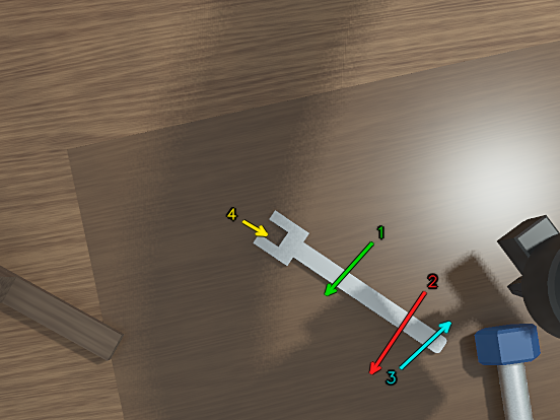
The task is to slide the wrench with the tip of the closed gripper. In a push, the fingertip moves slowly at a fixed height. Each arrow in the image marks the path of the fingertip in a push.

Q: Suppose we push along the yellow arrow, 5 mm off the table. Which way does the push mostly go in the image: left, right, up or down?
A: right

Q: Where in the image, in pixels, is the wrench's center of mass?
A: (344, 281)

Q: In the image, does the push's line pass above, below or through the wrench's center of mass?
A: Through it

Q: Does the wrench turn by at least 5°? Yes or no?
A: No
